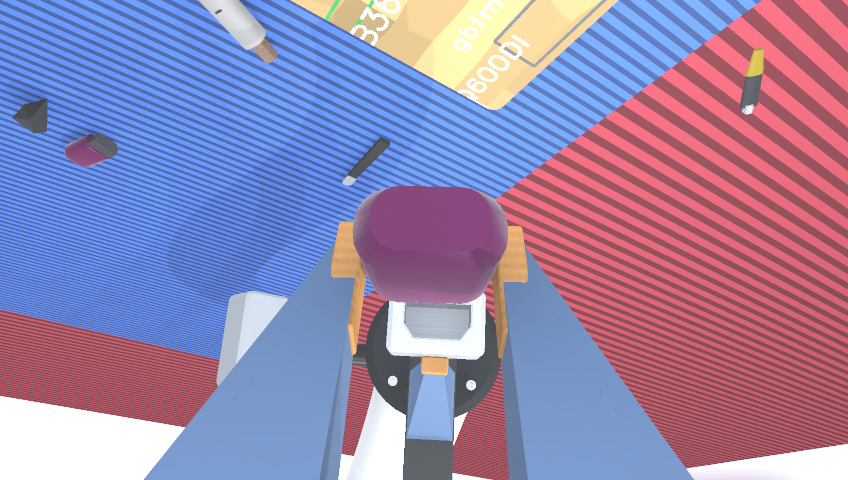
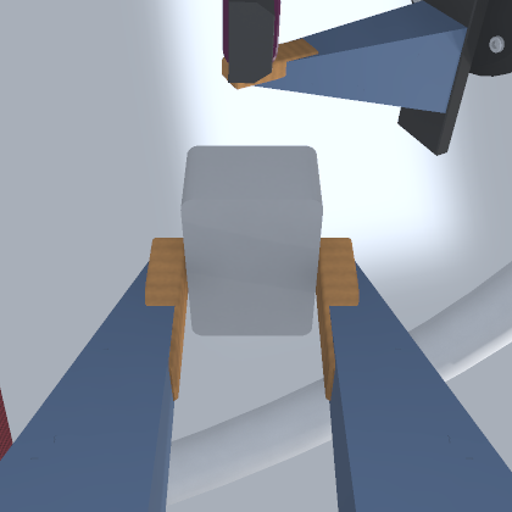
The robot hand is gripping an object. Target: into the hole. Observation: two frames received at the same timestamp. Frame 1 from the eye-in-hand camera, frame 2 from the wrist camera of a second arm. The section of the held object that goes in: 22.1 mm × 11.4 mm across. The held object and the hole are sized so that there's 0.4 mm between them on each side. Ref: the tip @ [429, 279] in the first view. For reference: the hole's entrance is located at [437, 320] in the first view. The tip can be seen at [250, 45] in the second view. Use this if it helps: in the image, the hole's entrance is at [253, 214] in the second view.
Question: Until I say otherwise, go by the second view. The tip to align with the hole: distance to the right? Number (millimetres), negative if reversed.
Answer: 0
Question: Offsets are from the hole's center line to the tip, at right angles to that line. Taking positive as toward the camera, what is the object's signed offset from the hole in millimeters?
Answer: +3 mm
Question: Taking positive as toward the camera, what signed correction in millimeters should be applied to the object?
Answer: -3 mm
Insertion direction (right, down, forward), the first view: [0.00, 0.29, 0.96]
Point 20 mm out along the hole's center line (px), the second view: [252, 152]
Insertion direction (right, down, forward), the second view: [0.00, 0.69, -0.73]
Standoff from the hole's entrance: 61 mm
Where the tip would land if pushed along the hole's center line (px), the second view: [250, 201]
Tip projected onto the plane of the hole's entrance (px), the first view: [428, 318]
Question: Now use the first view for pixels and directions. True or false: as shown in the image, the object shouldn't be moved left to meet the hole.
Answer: True
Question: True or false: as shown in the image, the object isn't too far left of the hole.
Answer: False
